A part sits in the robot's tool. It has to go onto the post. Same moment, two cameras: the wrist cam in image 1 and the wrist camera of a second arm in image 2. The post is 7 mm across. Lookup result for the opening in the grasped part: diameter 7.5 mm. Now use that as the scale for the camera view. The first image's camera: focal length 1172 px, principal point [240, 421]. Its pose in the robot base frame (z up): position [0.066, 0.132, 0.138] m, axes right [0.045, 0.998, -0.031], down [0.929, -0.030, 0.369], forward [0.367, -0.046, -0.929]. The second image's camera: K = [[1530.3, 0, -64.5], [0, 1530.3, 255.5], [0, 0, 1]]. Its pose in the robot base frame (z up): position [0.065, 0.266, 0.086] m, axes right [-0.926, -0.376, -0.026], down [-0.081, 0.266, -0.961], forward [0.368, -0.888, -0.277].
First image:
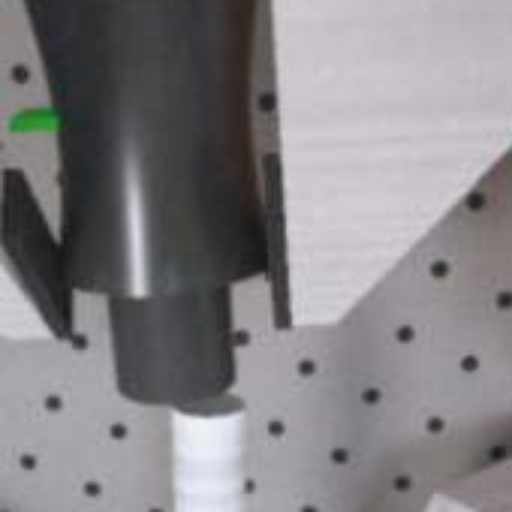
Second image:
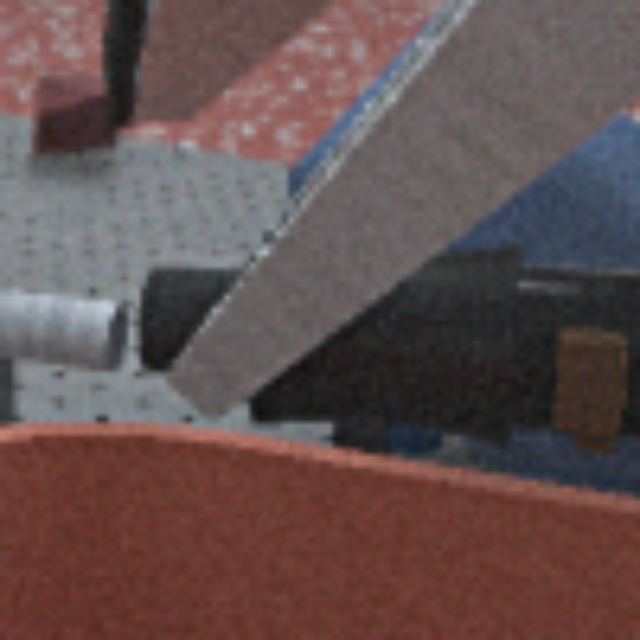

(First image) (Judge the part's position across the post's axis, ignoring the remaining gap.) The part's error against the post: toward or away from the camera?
Toward
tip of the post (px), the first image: [208, 404]
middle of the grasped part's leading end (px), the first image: [177, 384]
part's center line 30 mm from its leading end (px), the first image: [147, 47]
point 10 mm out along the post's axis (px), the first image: [207, 302]
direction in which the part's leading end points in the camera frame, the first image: [0.06, 0.92, 0.38]
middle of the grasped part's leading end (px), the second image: [150, 319]
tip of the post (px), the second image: [117, 338]
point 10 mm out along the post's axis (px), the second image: [214, 349]
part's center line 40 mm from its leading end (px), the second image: [574, 350]
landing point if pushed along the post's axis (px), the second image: [126, 316]
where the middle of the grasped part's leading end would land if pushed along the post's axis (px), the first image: [177, 409]

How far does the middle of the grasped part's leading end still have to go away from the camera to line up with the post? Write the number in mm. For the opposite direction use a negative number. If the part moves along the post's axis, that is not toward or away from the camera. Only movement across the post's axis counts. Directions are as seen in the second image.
-2

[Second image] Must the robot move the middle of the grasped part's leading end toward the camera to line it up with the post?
yes
